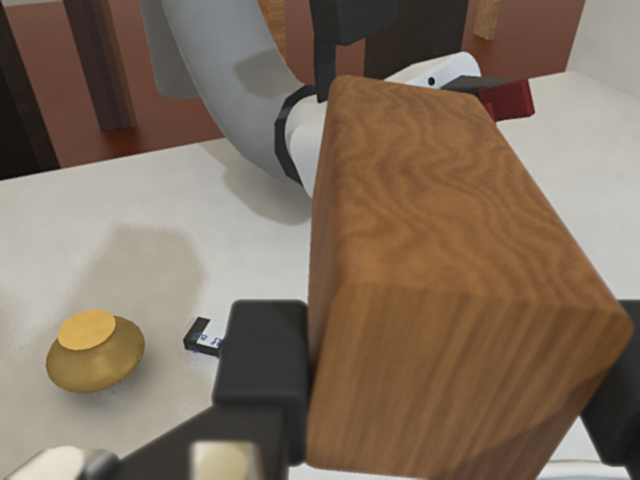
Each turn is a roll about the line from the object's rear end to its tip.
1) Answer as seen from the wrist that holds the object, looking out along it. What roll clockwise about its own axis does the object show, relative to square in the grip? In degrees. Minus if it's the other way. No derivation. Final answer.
9
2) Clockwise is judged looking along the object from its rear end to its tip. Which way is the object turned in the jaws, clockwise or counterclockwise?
Clockwise
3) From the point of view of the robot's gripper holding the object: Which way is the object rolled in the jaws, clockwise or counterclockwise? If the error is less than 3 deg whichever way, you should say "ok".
Clockwise
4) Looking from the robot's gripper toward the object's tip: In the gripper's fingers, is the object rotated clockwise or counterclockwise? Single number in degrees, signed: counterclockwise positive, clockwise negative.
-9
